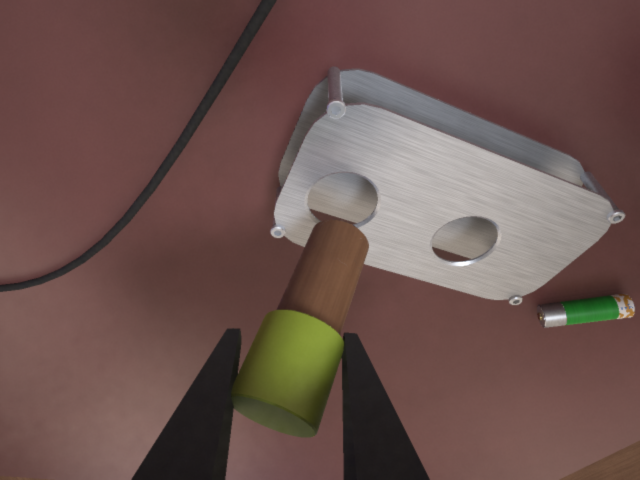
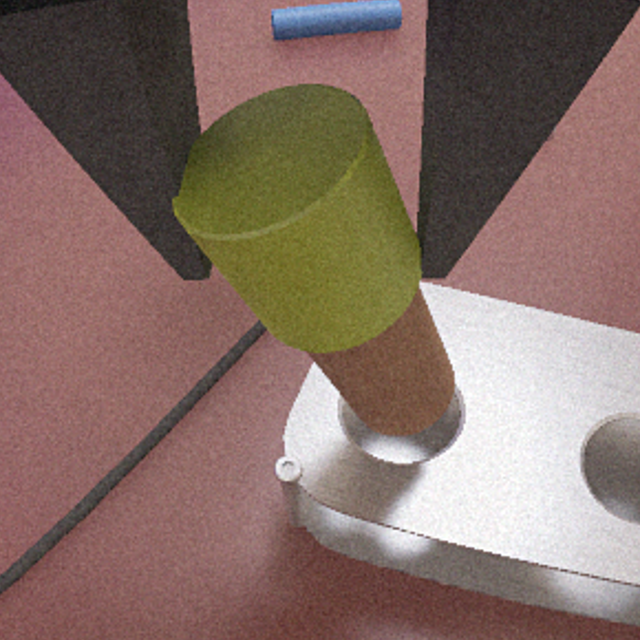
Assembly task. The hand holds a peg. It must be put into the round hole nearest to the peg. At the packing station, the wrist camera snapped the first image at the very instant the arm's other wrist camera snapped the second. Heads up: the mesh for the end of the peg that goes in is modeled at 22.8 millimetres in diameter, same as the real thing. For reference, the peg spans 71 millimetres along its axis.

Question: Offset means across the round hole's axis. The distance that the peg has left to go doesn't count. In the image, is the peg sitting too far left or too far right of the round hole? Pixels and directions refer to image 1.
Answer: Left
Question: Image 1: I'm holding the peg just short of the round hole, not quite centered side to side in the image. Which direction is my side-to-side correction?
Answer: Rightward.
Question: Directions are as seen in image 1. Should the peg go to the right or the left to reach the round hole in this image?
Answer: The right
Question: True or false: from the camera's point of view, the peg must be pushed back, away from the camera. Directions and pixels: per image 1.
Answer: False
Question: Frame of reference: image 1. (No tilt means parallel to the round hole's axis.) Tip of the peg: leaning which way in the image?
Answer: Right
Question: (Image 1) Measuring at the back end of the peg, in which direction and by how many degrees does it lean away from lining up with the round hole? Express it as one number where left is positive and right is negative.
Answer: +19°
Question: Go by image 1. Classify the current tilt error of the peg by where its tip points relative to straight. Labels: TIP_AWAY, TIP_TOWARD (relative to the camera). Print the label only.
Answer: TIP_TOWARD
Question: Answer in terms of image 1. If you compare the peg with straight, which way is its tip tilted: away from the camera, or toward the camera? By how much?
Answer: Toward the camera, 5 degrees
